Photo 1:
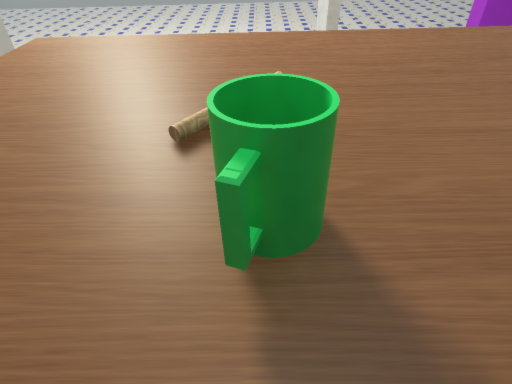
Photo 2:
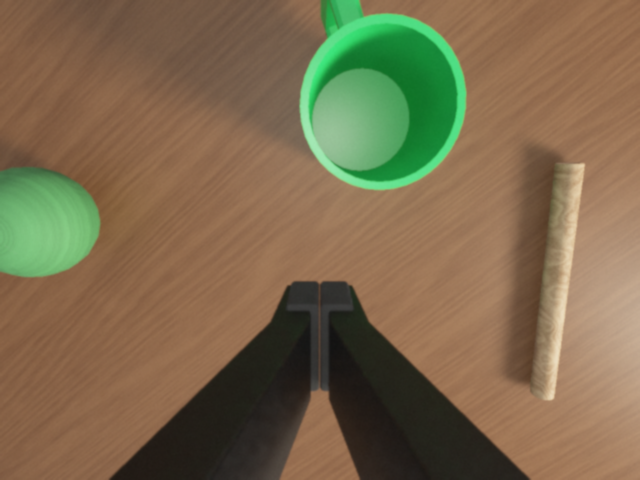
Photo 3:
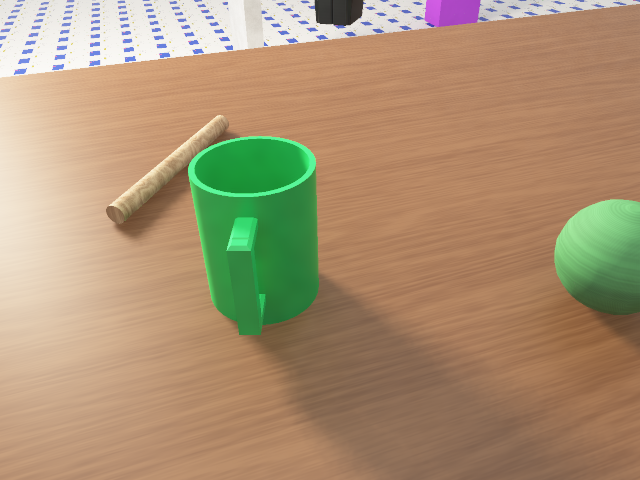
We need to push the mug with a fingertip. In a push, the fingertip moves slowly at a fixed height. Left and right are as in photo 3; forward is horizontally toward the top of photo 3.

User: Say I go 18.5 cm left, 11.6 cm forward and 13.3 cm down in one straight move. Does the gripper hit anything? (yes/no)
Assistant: no
